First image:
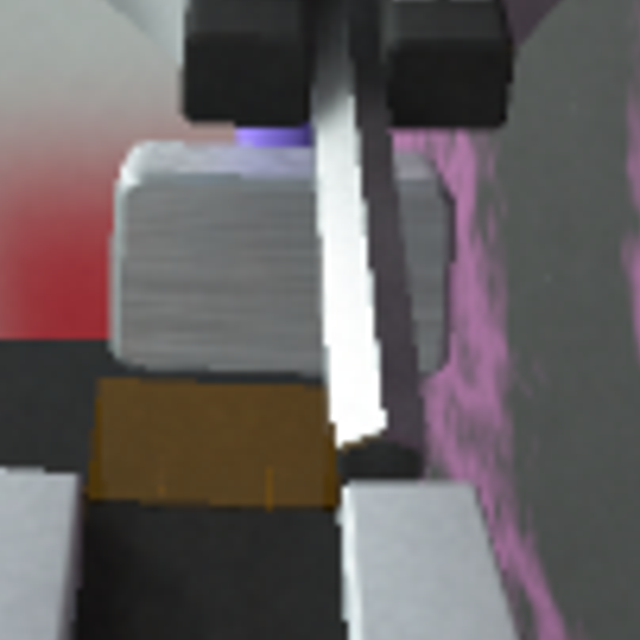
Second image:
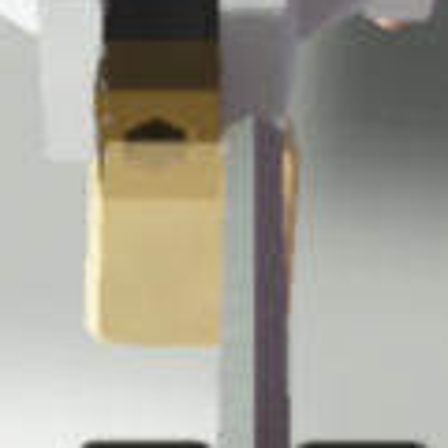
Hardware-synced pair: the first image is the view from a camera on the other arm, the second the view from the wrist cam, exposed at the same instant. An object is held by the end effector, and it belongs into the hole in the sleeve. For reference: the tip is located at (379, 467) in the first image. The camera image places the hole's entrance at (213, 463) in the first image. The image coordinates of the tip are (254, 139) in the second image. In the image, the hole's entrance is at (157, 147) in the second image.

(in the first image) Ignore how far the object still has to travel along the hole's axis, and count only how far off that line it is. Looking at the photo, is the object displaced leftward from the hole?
No
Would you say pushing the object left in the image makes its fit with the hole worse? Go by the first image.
No
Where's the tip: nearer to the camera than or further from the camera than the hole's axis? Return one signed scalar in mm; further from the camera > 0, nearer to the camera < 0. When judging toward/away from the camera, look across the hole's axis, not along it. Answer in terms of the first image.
+3.5
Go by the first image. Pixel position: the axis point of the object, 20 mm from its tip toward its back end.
(359, 237)
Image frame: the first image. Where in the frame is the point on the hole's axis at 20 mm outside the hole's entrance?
(219, 223)
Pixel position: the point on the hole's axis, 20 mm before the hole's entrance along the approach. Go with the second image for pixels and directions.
(143, 305)
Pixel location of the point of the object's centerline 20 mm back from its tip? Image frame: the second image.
(254, 301)
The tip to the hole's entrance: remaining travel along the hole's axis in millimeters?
2.5 mm
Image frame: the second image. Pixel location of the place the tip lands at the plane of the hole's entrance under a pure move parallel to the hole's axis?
(254, 121)
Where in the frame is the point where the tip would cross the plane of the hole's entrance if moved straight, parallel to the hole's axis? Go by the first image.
(383, 501)
